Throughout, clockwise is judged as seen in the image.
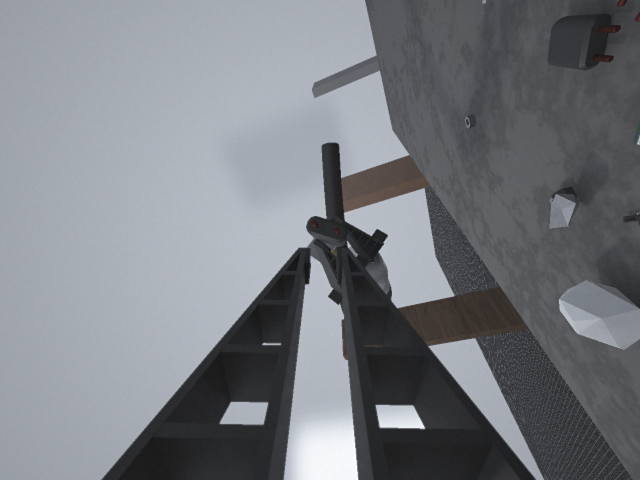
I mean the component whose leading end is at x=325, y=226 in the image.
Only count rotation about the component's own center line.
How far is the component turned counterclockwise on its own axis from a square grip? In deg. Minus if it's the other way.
18
